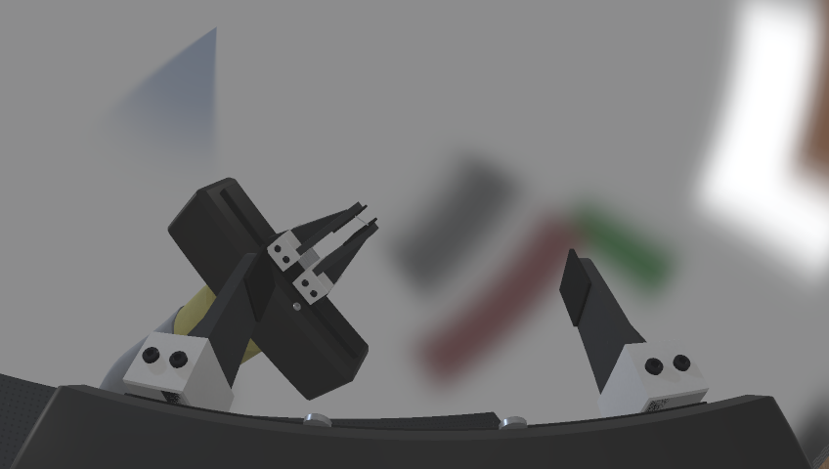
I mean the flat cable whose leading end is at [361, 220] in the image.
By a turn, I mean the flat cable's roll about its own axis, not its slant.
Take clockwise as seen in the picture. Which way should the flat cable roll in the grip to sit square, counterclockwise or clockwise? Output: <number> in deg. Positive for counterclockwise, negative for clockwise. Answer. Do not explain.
-17

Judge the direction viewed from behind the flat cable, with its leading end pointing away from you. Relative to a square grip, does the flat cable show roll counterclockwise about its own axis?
No
